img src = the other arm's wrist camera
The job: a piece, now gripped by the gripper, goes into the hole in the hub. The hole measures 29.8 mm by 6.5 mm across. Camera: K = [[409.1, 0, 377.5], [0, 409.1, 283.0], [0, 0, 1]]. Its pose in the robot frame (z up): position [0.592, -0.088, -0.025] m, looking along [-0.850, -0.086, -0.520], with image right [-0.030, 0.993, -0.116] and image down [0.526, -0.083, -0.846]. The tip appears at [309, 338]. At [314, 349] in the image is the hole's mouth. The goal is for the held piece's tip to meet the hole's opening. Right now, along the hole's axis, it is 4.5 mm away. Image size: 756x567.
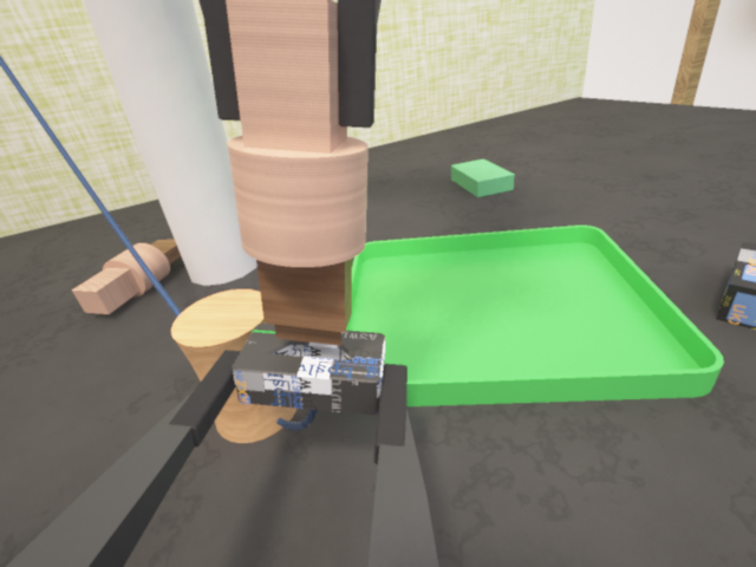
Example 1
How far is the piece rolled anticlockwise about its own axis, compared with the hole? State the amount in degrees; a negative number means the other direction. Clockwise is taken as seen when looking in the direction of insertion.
-3.7

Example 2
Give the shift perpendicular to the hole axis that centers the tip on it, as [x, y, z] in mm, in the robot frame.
[0.6, 1.6, -0.2]

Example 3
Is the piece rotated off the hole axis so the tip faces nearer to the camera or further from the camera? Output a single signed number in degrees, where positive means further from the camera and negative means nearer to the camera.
0.0

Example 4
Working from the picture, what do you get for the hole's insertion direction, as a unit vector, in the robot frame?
[0.03, -0.15, -0.99]

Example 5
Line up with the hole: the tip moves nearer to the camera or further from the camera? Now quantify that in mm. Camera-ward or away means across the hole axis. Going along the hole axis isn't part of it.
0.9 mm nearer

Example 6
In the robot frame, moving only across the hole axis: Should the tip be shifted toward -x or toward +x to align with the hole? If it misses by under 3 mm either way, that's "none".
none

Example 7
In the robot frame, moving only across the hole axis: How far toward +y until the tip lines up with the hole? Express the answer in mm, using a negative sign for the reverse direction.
1.6
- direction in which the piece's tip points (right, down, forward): [-0.04, 0.86, 0.50]
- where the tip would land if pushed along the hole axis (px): [310, 348]
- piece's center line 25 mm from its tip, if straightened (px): [306, 279]
